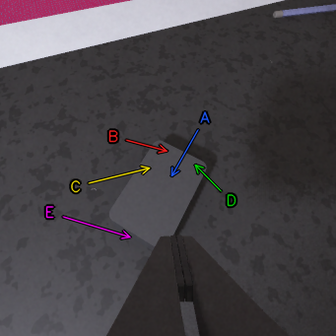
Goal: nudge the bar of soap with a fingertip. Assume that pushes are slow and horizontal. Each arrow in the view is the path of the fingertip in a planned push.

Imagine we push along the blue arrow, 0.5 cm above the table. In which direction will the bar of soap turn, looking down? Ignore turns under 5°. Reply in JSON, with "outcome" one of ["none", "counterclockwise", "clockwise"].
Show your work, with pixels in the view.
The push goes from (198, 129) to (171, 175).
In the view, it goes mostly down.
The center of mass is at (159, 193).
The push's line passes through the center of mass.
Pushing down, through the center of mass, slides it with almost no turn.
Answer: {"outcome": "none"}
